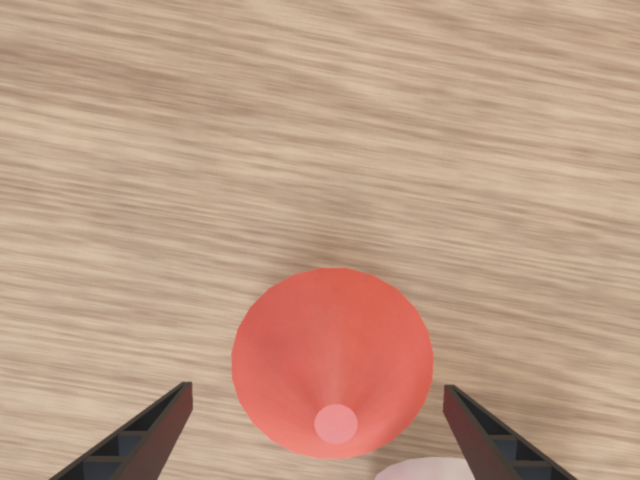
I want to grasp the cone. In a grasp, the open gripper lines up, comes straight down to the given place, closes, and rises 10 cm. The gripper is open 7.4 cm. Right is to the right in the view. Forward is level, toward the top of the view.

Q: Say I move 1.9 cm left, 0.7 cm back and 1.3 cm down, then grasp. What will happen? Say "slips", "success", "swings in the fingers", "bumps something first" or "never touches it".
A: bumps something first

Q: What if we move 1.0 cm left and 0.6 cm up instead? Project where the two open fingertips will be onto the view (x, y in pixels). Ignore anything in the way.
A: [149, 407] and [414, 410]
